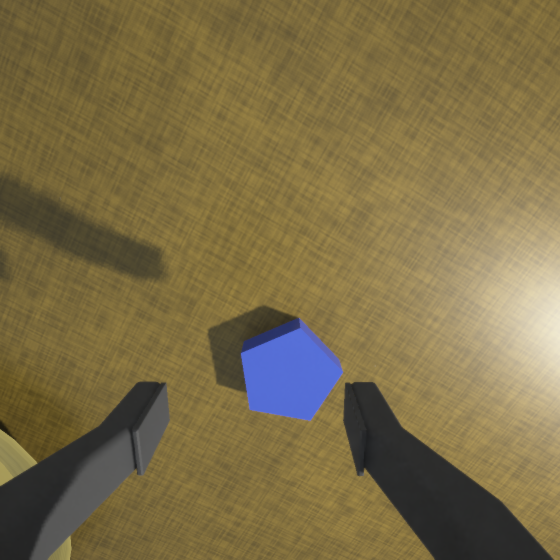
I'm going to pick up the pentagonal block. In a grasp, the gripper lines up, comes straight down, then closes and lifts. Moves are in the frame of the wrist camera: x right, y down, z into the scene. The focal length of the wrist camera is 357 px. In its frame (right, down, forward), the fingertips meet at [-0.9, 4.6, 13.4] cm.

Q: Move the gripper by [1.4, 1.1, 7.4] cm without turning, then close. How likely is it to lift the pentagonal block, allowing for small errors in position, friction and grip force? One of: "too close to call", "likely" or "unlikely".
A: likely
